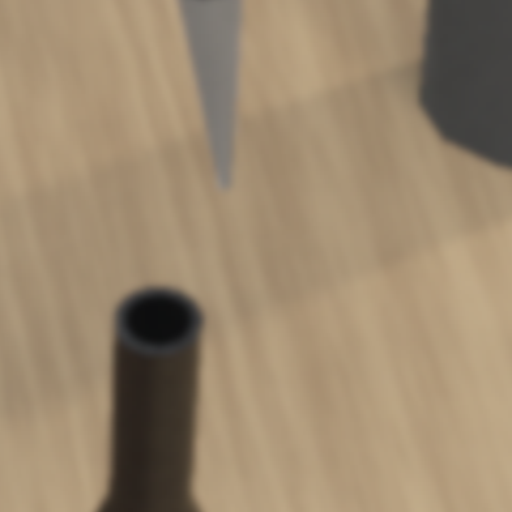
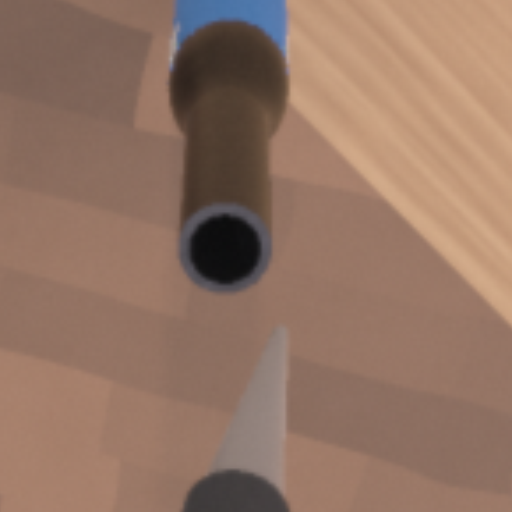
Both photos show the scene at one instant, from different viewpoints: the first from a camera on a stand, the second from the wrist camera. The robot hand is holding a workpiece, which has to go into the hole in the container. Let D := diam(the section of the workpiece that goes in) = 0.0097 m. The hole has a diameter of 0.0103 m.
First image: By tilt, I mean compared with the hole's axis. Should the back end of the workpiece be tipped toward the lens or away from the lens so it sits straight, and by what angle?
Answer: Toward the lens, 5°
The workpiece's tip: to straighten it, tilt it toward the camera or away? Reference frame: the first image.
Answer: Away, by 5°.
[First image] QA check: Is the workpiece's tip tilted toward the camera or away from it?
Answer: The tip is tilted 5° toward the camera.
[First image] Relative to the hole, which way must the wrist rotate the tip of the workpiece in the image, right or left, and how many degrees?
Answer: Left, 6 degrees
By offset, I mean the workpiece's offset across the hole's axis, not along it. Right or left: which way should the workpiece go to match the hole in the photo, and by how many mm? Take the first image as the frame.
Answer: Left, 8 mm
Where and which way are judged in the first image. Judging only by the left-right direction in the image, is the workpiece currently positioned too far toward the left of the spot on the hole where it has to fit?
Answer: No
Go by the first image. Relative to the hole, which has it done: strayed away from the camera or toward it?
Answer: toward
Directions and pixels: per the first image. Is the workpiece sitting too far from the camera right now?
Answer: No
